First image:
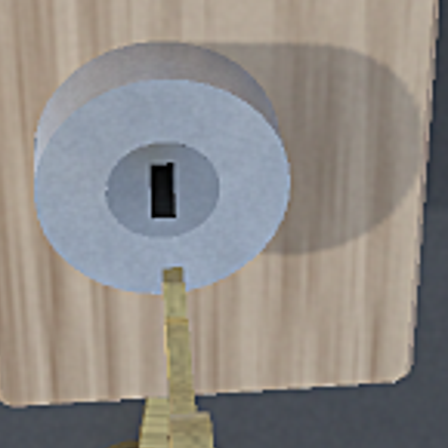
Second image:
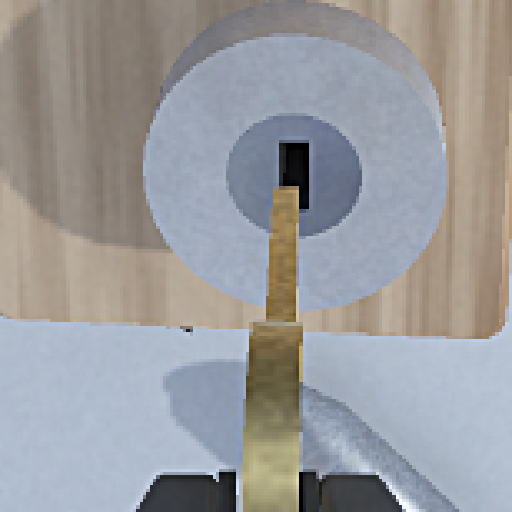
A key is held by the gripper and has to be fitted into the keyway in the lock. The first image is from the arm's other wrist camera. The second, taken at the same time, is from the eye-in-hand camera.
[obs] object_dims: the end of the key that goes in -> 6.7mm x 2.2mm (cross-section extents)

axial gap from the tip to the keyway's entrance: 11.7 mm
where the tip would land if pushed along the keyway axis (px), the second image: (292,146)
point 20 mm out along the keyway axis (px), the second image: (283,287)
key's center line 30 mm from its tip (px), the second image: (277,419)
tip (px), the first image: (172,275)
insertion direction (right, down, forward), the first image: [-0.09, -0.47, 0.88]
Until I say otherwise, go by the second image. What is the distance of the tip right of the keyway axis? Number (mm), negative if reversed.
-0.4
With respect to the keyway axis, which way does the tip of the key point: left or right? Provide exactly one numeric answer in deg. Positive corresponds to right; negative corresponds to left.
-2
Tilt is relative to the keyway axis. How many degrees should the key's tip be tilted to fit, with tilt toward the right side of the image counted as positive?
2°
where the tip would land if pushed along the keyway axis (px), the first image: (164,213)
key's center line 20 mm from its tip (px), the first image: (182,399)
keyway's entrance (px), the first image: (162,190)
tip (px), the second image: (286,205)
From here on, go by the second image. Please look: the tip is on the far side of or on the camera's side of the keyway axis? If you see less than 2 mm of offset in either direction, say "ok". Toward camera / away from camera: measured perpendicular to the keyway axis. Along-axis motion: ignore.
camera's side
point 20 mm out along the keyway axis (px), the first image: (176,300)
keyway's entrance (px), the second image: (294,176)
